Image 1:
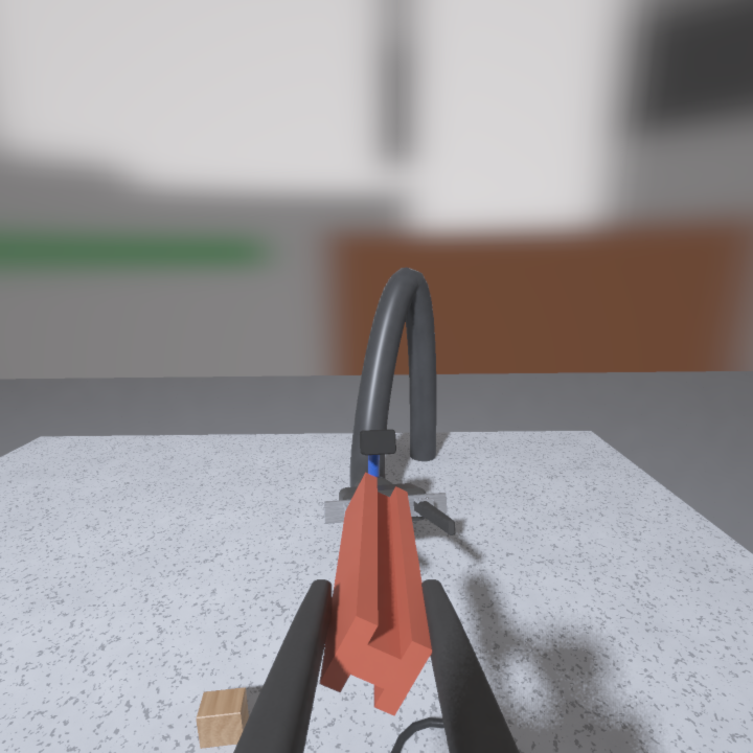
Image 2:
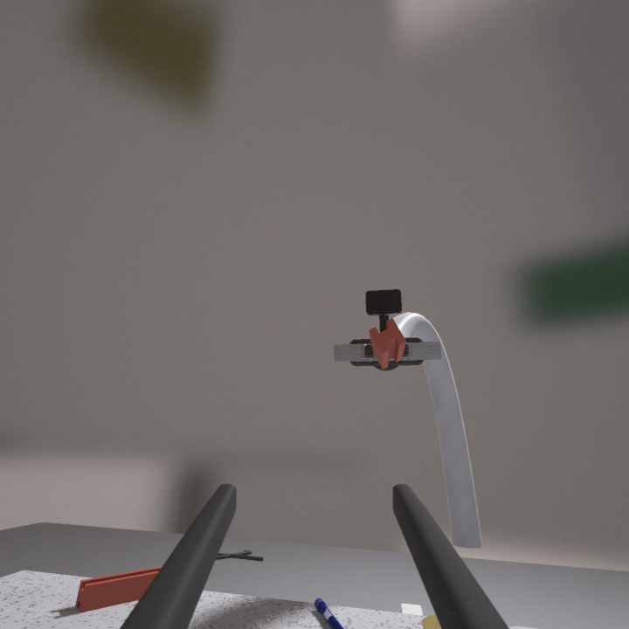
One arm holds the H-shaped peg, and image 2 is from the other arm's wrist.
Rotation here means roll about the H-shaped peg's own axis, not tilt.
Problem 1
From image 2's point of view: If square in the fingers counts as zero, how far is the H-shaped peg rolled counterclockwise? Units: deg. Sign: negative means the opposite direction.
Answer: 26
